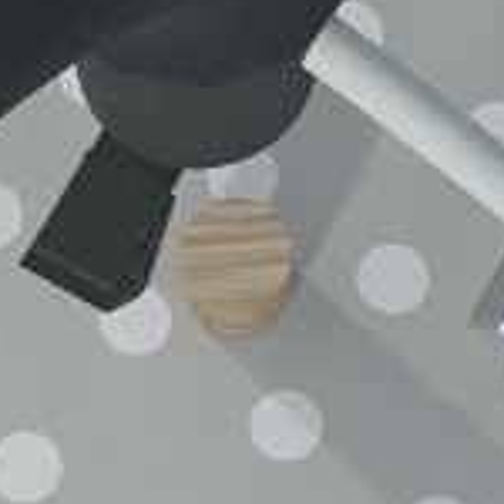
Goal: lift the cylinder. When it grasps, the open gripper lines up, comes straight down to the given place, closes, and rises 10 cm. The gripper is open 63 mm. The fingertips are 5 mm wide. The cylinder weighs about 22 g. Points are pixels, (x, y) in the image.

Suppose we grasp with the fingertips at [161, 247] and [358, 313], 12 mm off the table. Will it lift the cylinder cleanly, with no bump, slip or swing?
Yes.
